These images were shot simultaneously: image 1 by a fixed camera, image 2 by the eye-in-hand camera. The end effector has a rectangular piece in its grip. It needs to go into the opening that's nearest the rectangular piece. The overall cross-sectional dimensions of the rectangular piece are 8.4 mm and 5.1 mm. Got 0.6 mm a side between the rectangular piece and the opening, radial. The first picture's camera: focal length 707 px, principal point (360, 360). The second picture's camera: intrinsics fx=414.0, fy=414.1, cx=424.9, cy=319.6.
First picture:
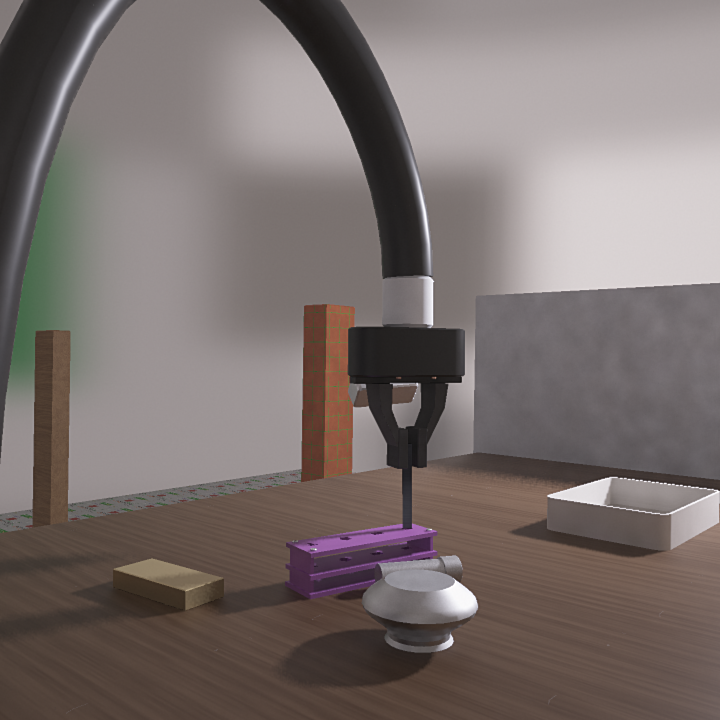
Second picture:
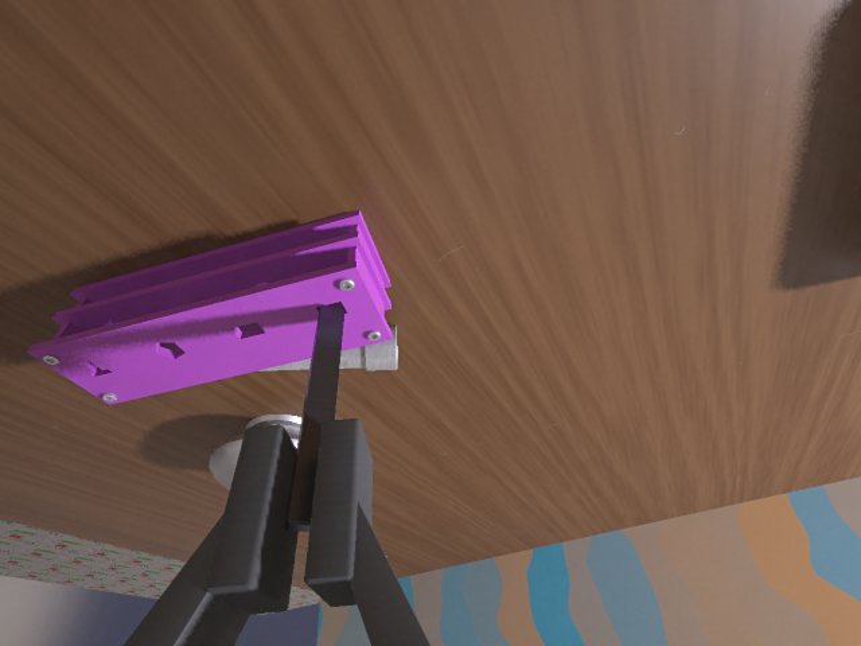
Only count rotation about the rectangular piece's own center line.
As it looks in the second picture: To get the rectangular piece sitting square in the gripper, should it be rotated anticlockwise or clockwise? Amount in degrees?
anticlockwise, 25°

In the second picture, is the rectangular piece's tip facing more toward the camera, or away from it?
away

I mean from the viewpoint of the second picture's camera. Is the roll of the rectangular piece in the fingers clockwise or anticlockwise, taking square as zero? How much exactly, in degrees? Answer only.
clockwise, 25°

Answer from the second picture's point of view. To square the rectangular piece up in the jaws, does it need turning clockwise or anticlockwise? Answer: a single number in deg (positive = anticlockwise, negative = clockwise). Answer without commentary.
25
